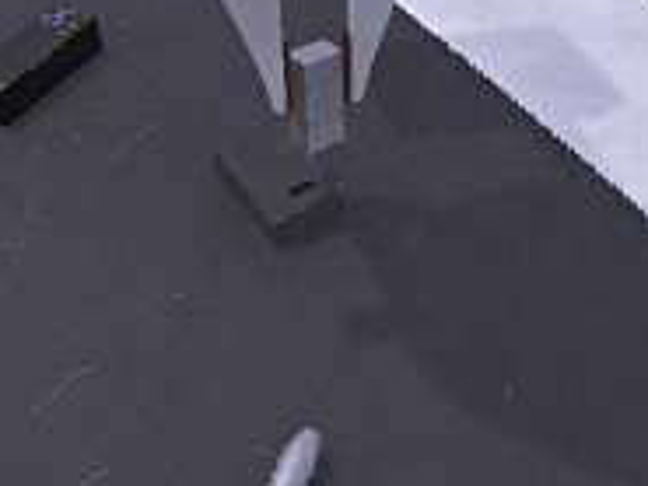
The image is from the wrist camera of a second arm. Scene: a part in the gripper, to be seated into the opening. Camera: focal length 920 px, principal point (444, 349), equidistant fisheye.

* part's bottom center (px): (318, 157)
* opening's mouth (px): (301, 188)
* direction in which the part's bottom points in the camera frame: [-0.05, 0.67, 0.74]
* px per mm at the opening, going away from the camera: 2.3
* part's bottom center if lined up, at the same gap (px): (299, 172)
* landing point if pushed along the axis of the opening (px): (319, 173)
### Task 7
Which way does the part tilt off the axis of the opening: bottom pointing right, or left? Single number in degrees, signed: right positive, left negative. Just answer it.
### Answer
-1.0
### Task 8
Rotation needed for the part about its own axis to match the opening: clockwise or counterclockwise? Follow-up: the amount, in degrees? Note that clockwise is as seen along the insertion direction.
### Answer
Can't tell exactly from this view: somewhere between 29.0° clockwise and 17.0° counterclockwise. I'd look again from closer, or from another side.
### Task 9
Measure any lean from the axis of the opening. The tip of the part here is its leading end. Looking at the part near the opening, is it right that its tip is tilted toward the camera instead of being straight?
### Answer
Yes
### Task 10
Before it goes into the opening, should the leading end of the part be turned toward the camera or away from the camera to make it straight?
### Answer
away
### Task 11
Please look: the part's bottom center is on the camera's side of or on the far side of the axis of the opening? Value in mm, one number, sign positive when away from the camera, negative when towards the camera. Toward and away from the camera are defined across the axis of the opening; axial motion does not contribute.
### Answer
6
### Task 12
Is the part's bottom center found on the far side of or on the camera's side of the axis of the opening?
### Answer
far side
